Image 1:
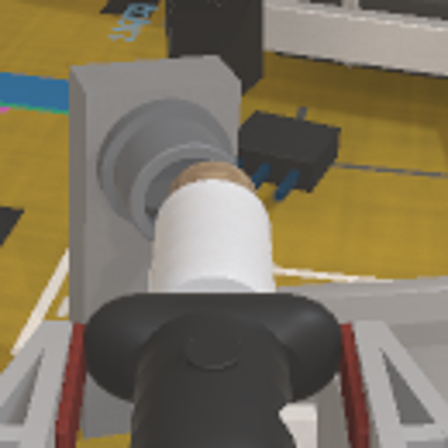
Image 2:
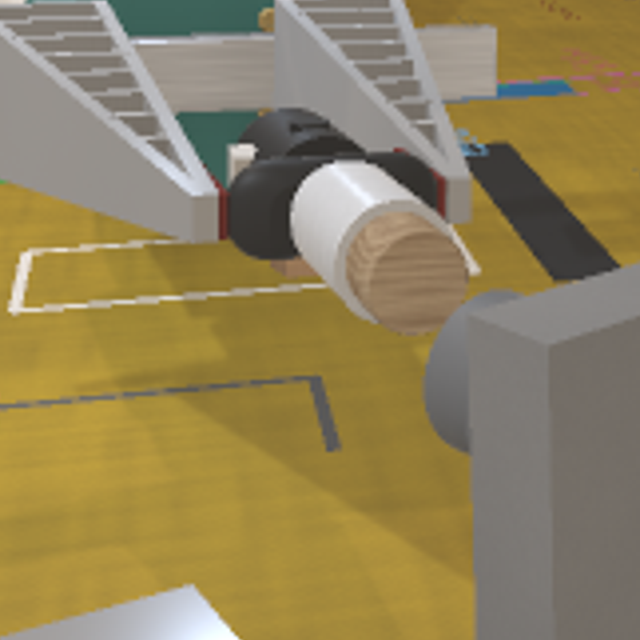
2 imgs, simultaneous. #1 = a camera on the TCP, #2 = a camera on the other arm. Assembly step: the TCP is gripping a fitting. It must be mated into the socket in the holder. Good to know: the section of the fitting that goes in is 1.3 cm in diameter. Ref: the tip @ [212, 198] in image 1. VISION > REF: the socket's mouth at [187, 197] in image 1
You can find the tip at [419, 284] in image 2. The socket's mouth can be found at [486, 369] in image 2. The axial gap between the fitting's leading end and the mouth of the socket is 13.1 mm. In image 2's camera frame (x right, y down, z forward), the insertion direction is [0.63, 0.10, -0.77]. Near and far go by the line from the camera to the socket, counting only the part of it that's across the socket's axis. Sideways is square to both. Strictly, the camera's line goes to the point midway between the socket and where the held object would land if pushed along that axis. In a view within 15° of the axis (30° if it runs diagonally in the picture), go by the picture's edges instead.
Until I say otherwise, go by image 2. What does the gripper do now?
Tilt the fitting's back end 9.3 degrees down in the image and 16.4 degrees toward the camera, pivoting on its tip. Move the fitting 6.2 mm down in the image and 2.9 mm away from the camera. Then guide it straight in.
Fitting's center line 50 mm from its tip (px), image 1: [212, 412]
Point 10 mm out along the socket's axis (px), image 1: [207, 228]
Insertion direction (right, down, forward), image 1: [-0.32, -0.27, 0.91]
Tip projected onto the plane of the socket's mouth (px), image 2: [489, 310]
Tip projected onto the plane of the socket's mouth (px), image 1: [185, 159]
